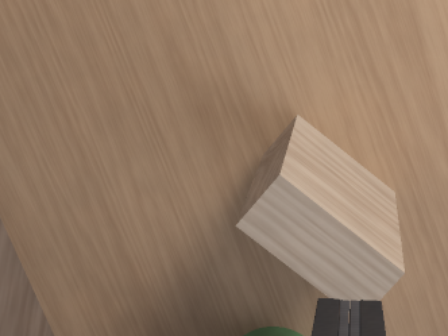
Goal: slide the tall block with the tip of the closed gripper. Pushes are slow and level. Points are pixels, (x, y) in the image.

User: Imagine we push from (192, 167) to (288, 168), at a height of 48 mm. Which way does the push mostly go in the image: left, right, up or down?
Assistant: right

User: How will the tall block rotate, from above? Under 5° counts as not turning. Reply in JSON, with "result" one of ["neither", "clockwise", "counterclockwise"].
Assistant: {"result": "clockwise"}
